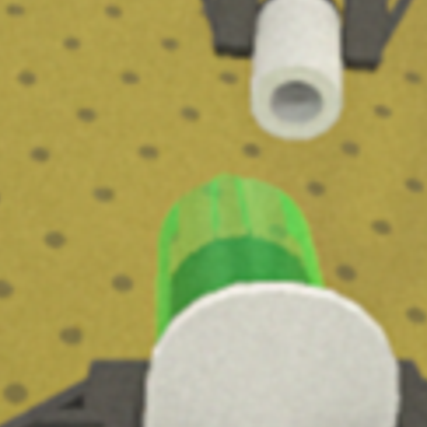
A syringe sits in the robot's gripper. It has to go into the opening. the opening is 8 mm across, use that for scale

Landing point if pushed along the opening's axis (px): (229,149)
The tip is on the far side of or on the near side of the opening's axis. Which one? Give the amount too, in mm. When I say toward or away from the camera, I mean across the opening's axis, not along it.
Far side, 9.5 mm
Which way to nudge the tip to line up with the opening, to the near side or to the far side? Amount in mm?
Near side, 9.5 mm
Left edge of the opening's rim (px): (268,101)
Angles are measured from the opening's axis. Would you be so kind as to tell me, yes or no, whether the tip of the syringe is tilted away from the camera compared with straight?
Yes
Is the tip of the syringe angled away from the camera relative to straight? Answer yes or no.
yes
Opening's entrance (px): (295,103)
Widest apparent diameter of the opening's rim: 54 px
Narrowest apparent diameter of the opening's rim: 44 px
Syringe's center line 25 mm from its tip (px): (235,256)
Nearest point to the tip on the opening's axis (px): (294,139)
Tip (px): (226,186)
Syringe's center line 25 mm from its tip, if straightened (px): (215,305)
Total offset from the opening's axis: 13.4 mm
